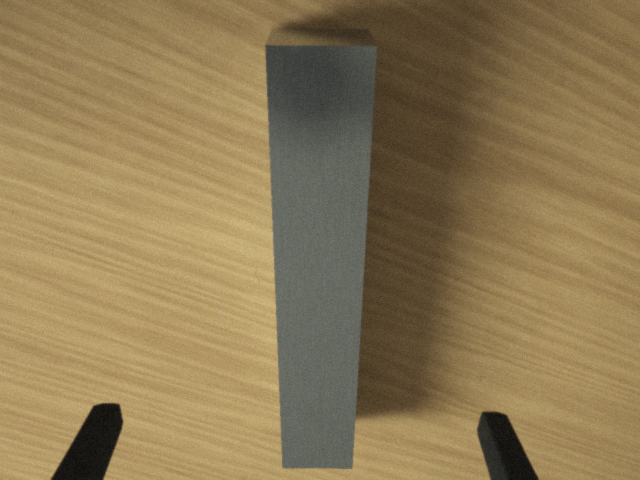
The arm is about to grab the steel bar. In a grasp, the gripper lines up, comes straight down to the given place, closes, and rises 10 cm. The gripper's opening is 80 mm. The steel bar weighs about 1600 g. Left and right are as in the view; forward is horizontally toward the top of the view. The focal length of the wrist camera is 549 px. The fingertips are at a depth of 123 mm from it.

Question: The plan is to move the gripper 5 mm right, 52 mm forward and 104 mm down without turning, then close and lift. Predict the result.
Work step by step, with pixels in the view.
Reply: Open fingertips: [202, 65] and [437, 74]
Their height above the table: 13 mm
Way in: clear.
The fingers overlap it by 17 mm from their tips.
Width at the pads: 33 mm
Once gripped, the pads press on it head-on.
Weight: about 1600 g
Center of mass: [318, 283], 87 mm horizontally from the middle of where it's gripped
That's more twist than the pads can resist.
Answer: It swings in the fingers, since they grip too far from its center of mass.

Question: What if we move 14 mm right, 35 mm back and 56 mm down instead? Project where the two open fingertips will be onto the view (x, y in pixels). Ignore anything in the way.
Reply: [231, 358] and [463, 364]

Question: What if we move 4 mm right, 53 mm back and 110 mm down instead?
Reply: [227, 305] and [407, 309]

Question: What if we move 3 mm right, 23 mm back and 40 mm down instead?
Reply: [185, 365] and [445, 371]
